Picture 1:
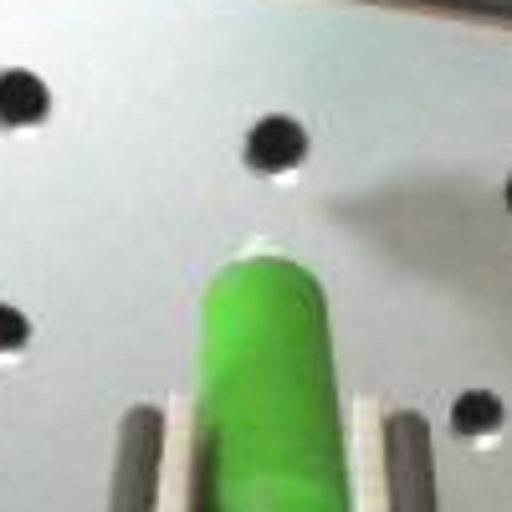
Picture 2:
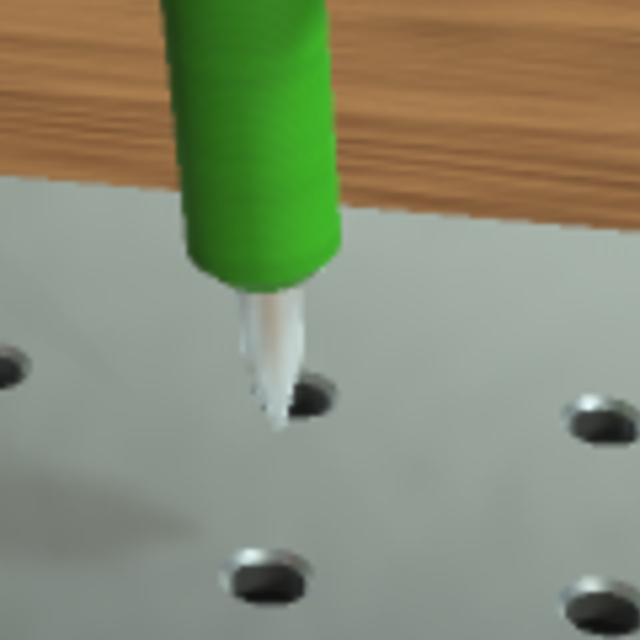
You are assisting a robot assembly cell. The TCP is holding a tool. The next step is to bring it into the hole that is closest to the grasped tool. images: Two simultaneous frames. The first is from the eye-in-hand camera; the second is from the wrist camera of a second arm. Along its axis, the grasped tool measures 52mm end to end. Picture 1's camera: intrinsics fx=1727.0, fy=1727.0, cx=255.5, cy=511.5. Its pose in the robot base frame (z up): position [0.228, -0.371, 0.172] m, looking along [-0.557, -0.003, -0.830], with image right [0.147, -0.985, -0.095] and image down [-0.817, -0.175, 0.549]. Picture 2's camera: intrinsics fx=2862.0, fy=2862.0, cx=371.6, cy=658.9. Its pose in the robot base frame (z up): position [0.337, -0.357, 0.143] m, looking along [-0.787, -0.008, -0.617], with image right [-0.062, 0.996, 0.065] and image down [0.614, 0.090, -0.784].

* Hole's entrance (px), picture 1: (276, 148)
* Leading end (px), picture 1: (259, 236)
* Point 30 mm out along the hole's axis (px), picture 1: (245, 284)
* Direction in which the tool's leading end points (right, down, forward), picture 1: [-0.02, -0.55, 0.83]
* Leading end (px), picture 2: (279, 426)
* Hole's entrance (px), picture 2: (267, 576)
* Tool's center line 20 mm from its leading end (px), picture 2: (259, 189)
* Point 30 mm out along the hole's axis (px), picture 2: (286, 228)
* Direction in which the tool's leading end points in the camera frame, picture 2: [0.05, 0.78, 0.62]
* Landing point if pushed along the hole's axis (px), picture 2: (273, 542)
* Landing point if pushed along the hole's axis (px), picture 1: (269, 191)

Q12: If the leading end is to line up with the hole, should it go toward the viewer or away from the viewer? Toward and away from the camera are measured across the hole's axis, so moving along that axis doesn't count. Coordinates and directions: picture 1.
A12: Toward

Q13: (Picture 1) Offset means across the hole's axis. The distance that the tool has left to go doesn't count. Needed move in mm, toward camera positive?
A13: 4.5 mm

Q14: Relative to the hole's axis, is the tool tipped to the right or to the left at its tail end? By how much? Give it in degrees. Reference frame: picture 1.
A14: 6.5° right

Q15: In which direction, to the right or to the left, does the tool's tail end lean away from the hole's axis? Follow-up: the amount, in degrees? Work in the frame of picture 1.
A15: 6.5° right

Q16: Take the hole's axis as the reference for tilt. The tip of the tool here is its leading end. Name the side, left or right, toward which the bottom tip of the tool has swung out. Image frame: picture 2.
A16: right

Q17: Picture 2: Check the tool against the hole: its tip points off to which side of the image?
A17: Right
